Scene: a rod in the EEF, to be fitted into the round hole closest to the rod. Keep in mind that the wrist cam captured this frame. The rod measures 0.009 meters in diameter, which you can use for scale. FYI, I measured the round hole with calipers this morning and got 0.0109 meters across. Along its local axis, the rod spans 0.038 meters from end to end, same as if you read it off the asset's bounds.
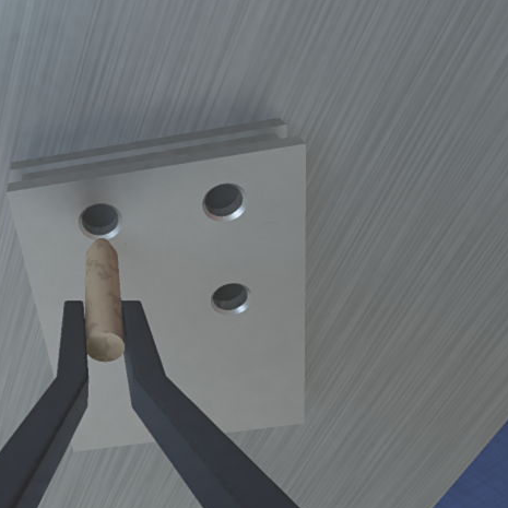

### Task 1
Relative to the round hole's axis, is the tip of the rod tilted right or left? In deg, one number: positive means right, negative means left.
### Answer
4

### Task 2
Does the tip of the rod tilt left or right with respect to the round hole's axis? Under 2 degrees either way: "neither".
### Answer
right

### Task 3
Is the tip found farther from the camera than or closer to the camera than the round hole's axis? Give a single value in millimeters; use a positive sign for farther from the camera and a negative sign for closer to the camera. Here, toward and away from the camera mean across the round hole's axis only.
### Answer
5.6

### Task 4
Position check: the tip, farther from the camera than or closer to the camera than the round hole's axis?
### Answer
farther

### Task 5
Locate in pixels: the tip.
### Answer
(101, 245)

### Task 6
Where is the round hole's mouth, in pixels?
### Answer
(100, 222)

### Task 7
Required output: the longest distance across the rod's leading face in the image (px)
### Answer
17 px

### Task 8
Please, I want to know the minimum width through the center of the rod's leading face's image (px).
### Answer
14 px

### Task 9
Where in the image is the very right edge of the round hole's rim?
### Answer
(118, 219)

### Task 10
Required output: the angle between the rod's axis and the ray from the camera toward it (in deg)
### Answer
37 degrees

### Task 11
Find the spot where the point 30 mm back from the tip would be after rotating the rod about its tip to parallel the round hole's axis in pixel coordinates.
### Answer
(112, 322)

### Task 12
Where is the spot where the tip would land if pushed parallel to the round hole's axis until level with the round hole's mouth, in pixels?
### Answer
(100, 237)

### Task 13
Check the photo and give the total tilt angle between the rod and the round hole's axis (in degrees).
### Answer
4 degrees
